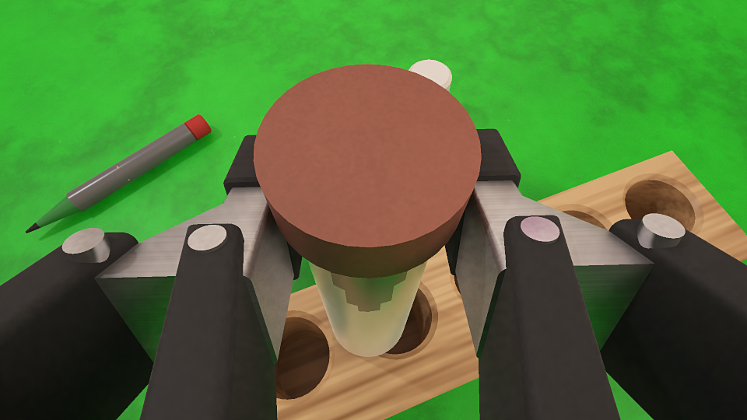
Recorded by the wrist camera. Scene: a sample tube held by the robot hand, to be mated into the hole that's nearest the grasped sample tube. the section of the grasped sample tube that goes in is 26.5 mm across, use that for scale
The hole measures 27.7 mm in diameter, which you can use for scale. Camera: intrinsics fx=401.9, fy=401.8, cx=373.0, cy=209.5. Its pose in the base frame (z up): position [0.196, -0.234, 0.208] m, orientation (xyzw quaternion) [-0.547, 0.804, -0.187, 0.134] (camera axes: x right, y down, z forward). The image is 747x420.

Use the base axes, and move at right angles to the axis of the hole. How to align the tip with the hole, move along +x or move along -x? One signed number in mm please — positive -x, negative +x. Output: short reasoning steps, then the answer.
Move right ≈ 9.6 mm, along [-0.36, -0.93, 0.00]
Move toward the bottom of the picture ≈ -2.1 mm, along [-0.93, 0.36, 0.00]
x: 9.6 × -0.36 + -2.1 × -0.93 = -1.5 mm
=> +1.5

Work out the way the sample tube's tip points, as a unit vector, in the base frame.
[-0.03, 0.03, -1.00]

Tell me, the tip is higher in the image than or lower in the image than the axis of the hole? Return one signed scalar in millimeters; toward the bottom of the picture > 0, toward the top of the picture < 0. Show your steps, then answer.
Tip at (368, 319), hole at (394, 313)
Gap along the axis ≈ 0.7 mm
Pushed straight in, it lands at (368, 319)
Its miss has a component of 5.7 px toward the bottom of the picture
Scale that way ≈ 2.77 px/mm
Offset = 5.7 / 2.77 = 2.1 mm
=> +2.1

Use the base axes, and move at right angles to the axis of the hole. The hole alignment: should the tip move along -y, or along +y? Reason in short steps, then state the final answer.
Move right ≈ 9.6 mm, along [-0.36, -0.93, 0.00]
Move toward the bottom of the picture ≈ -2.1 mm, along [-0.93, 0.36, 0.00]
y: 9.6 × -0.93 + -2.1 × 0.36 = -9.7 mm
=> -y

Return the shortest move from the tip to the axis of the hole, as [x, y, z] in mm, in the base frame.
[-1.6, -9.7, 0.0]

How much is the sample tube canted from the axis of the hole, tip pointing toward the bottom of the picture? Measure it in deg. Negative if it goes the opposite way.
+2

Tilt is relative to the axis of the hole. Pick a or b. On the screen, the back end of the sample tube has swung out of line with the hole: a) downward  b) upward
b

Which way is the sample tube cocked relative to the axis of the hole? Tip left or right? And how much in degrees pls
Left, 1 deg

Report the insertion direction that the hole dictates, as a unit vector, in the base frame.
[0.00, 0.00, -1.00]

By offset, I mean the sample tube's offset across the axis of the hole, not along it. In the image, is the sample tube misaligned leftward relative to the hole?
Yes

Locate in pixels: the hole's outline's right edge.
(432, 313)

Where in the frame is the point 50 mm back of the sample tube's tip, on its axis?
(368, 271)

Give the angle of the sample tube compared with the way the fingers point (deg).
69 deg

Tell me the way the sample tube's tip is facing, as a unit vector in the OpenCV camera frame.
[-0.01, 0.48, 0.88]

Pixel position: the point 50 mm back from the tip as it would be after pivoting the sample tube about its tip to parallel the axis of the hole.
(363, 278)

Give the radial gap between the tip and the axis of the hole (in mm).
9.9 mm
